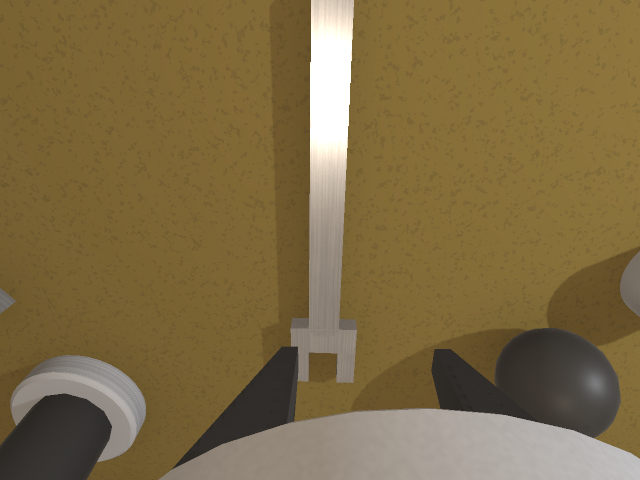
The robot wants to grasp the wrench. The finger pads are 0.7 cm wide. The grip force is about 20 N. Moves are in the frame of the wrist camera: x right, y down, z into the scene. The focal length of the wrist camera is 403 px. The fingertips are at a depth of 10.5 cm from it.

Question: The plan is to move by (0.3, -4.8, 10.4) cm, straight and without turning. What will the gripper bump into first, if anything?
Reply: Nothing

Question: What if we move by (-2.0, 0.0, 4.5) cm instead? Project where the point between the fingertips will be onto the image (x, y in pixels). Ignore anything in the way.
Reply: (296, 322)

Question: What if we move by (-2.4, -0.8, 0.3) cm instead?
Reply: (275, 324)

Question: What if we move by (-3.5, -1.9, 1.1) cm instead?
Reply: (239, 281)

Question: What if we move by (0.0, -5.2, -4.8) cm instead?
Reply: (402, 92)

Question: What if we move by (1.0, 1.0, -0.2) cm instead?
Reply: (404, 401)

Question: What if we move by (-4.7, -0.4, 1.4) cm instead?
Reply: (202, 331)

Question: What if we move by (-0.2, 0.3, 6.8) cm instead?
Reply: (343, 319)

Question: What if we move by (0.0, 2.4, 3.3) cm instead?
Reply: (354, 399)
